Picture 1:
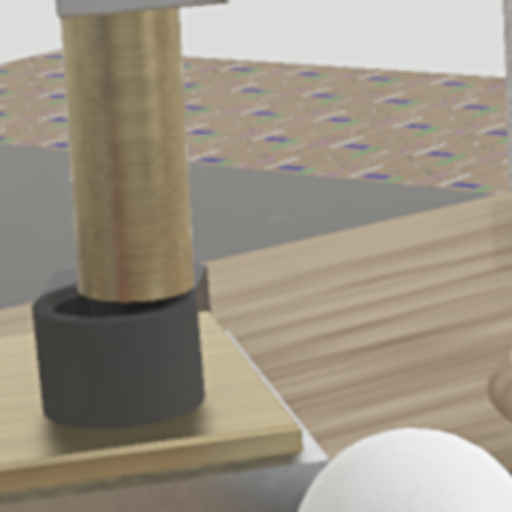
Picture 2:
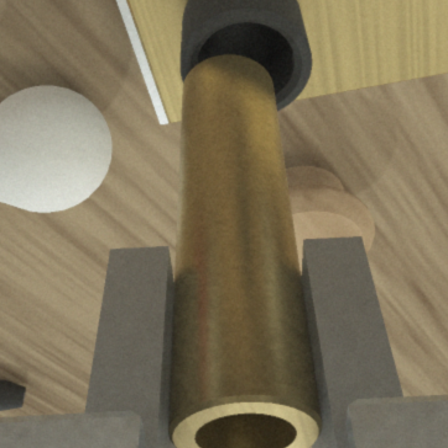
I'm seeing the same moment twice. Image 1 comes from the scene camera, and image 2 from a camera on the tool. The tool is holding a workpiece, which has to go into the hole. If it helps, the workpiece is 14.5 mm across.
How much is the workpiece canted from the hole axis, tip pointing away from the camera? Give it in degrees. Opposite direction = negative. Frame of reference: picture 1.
0
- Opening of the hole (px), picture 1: (113, 297)
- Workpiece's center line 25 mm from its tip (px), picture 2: (234, 211)
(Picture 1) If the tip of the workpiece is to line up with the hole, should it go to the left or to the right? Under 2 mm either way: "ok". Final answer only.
Left
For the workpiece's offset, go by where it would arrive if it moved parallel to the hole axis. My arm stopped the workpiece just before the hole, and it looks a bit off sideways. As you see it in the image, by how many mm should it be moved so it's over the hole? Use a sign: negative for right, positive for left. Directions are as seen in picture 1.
+3 mm
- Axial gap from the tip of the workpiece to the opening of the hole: 2 mm
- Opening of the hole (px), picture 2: (246, 68)
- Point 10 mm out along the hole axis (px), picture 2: (249, 106)
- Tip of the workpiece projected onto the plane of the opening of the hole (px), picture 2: (227, 85)
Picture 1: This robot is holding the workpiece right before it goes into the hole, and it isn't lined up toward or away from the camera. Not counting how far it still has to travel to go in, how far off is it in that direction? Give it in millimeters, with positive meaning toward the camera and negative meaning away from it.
+3 mm
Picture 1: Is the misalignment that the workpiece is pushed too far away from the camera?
No
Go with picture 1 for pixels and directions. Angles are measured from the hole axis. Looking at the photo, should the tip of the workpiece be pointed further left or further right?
It should be pointed further right.
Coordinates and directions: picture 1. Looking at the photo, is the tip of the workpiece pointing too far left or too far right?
It's pointing too far left.
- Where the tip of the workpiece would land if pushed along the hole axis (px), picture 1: (137, 301)
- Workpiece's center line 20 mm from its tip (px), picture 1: (126, 127)
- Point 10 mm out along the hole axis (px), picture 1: (106, 220)
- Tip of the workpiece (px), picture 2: (228, 92)
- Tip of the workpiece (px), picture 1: (136, 286)
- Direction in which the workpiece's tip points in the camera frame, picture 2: [-0.03, -0.64, 0.77]
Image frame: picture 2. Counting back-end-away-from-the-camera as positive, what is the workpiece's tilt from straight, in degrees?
2 degrees
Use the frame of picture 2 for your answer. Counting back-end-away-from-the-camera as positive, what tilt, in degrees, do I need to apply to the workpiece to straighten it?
-2 degrees
